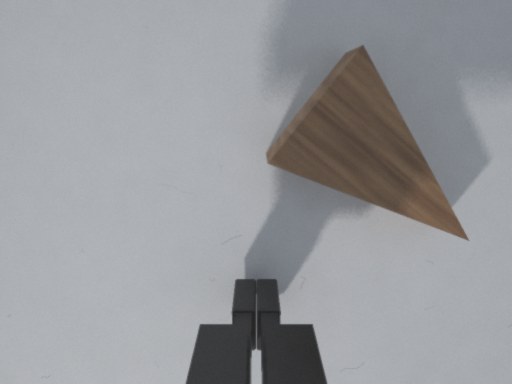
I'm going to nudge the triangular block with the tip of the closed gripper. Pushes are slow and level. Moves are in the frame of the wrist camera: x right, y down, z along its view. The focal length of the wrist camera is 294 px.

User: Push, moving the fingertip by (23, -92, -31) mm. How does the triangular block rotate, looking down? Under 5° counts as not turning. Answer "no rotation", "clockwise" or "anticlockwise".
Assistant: clockwise

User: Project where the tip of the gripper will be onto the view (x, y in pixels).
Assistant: (319, 73)
